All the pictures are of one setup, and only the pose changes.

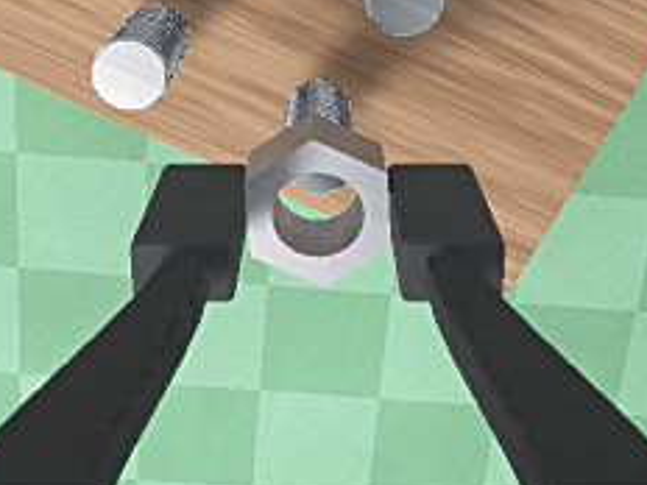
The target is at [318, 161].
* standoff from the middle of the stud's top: 5.6 mm

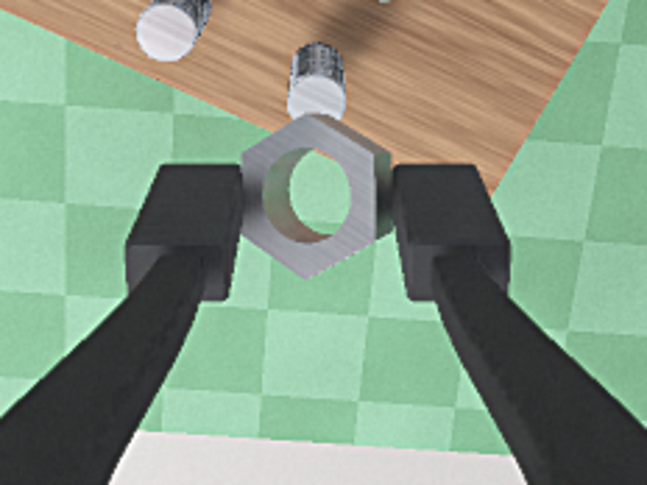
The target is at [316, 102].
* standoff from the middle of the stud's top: 31.8 mm

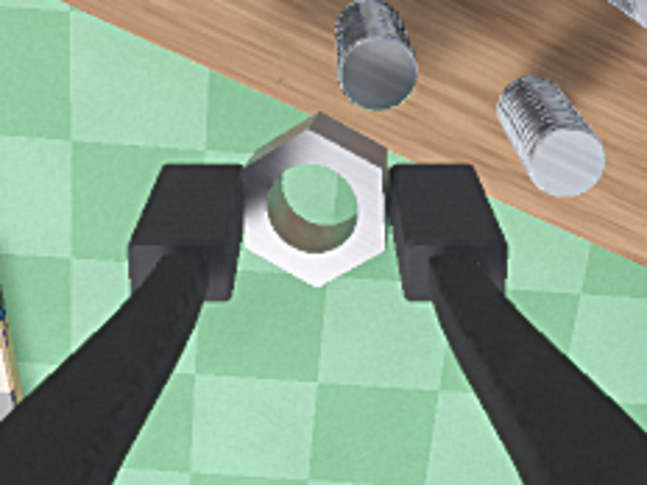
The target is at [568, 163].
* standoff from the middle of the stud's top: 2.1 mm

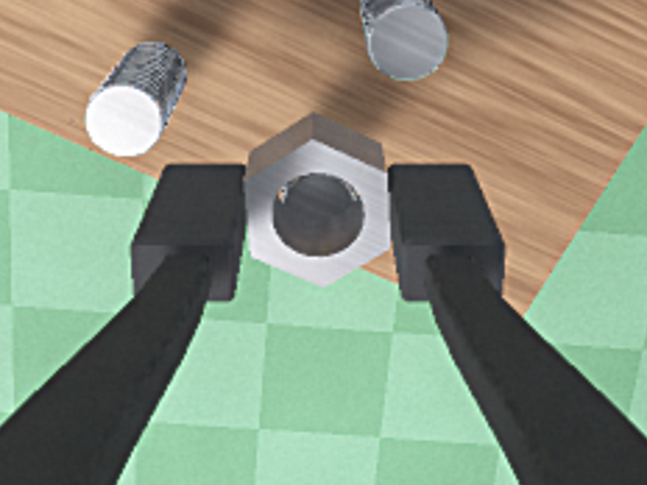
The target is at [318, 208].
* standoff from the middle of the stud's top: 1.6 mm

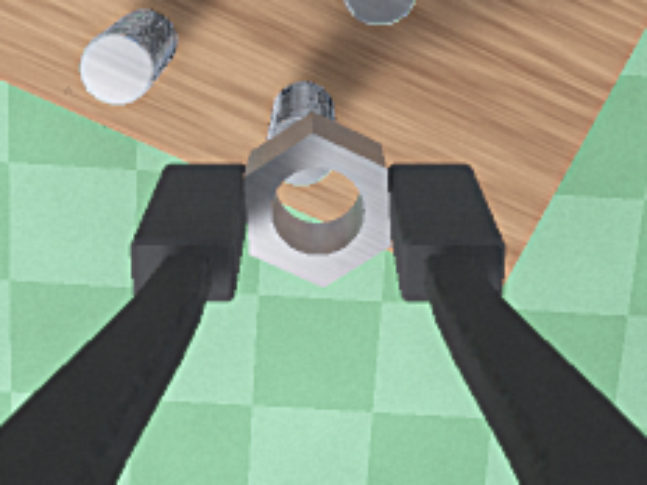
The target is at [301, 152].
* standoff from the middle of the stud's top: 8.1 mm

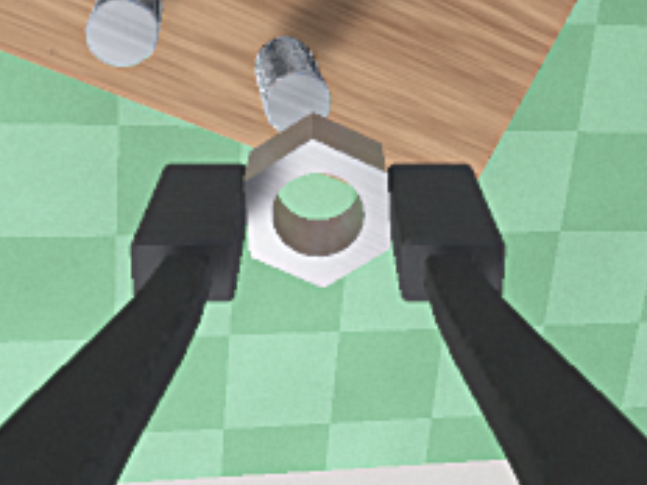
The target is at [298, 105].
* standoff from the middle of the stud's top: 17.6 mm

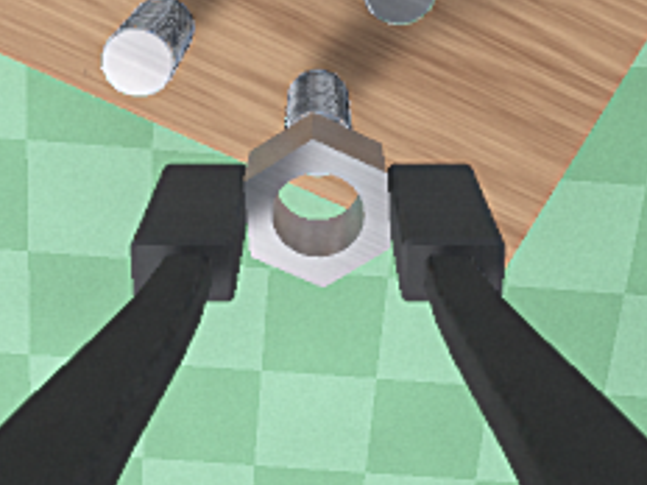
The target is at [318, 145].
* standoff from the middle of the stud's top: 10.6 mm

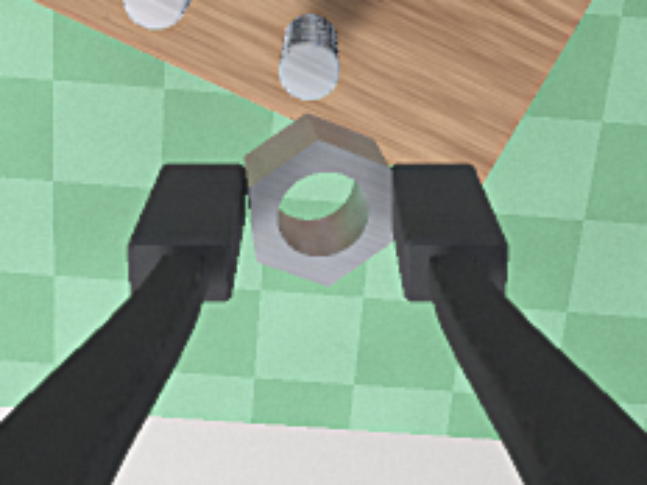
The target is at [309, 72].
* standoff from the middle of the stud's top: 29.3 mm
